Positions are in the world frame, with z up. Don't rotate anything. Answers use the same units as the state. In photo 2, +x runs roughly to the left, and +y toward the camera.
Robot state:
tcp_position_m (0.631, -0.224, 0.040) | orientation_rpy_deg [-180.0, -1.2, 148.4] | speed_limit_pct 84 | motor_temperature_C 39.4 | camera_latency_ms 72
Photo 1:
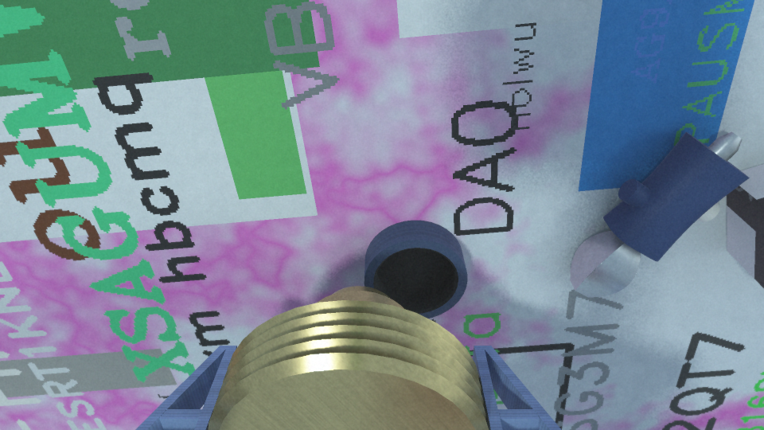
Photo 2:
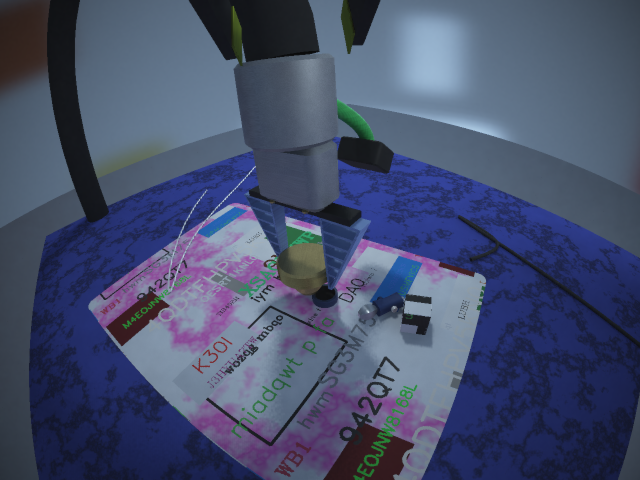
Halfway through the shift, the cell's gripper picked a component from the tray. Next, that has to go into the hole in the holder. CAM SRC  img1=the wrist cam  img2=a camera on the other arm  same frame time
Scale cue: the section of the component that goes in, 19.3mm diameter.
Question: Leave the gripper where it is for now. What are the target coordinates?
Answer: (0.631, -0.224, 0.040)
